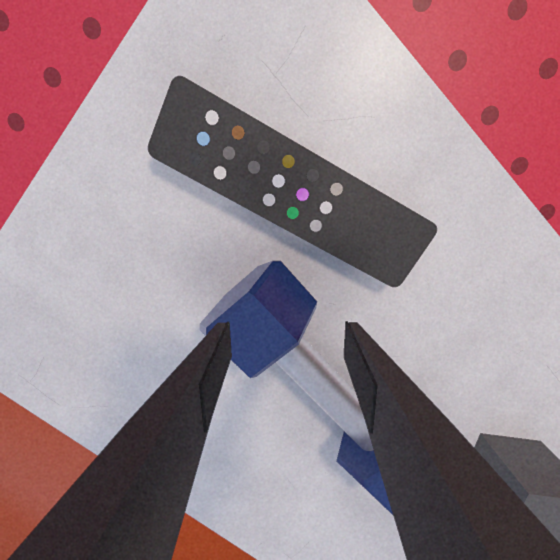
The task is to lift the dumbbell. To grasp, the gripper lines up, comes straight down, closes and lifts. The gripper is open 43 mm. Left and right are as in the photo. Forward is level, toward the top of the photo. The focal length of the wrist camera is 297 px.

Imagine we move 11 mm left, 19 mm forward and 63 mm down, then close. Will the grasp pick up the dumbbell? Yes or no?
No
